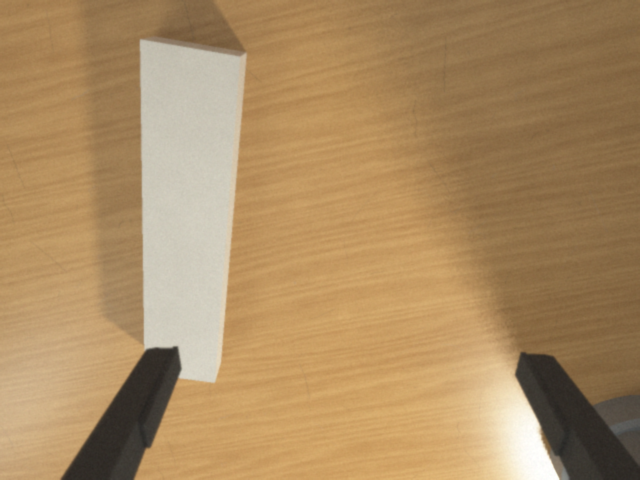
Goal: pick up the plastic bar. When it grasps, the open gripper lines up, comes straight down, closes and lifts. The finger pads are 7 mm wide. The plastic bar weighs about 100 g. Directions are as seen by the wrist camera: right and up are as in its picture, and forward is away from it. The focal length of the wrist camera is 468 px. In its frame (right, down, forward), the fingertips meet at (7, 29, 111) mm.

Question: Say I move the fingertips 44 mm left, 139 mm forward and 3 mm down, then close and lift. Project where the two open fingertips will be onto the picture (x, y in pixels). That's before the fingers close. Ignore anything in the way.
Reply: (175, 296) and (324, 299)

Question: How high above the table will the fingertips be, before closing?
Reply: 6 mm

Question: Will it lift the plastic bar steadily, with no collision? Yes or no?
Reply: No
